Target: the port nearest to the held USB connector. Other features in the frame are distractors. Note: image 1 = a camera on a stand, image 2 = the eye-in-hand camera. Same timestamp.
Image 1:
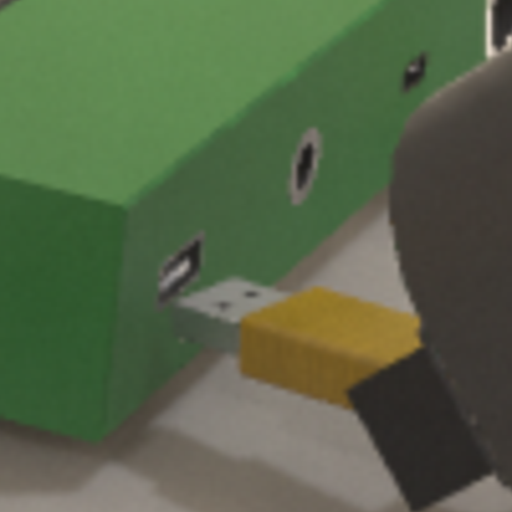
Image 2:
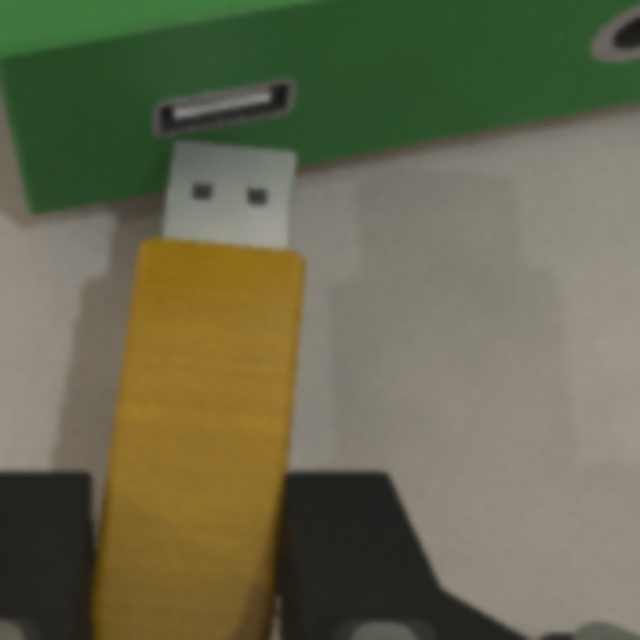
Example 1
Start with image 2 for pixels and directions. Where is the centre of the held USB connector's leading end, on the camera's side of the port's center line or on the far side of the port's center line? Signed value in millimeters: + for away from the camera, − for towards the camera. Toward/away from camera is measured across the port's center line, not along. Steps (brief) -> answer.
Image 2: tip at [234, 157], port at [224, 108]
Image 1: tip at [202, 306], port at [180, 271]
Let g be the gap along the axis, d the offset away from image 2's camera, and s the offset to the right in image 2
s ≈ -0.2 mm
In image 2 it looks 4.8 mm out along the axis: 0.87 g + 0.49 d = 4.8
In image 1 it looks 3.5 mm across the axis (down is positive): 0.83 d - 0.55 s = 3.5
Solving: g = 3.2 mm, d = 4.1 mm
=> +4.1

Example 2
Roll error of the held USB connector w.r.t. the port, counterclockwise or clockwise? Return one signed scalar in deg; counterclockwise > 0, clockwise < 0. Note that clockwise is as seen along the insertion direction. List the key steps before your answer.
Across its tip, its midline runs from [174, 152] to [295, 163]
Matched to the port, that would run from [174, 151] to [295, 163]
So it's rolled about 0°
=> 0

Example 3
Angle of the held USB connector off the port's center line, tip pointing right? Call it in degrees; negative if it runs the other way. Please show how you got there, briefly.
Tip at [234, 157]
30 mm back along its center line: [202, 436]
If it were straight, that would be at [305, 442]
The difference has a component of 97.1 px left
At about 10.91 px/mm, that's 97.1 / 10.91 = 8.9 mm
Its back end leans asin(8.9 / 30) = 17° that way, so its tip points right
=> +17

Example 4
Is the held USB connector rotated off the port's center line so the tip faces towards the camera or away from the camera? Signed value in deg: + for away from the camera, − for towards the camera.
+9
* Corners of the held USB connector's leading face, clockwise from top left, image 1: [170, 301], [234, 276], [234, 310], [170, 336]
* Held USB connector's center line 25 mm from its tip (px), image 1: [361, 356]
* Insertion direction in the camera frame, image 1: [-0.92, -0.24, 0.31]
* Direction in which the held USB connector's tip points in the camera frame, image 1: [-0.76, -0.25, 0.60]
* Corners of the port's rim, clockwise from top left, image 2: [159, 105], [290, 81], [285, 110], [160, 133]
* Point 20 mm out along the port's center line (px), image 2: [271, 296]
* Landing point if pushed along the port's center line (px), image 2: [227, 128]
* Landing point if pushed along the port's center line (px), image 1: [178, 300]
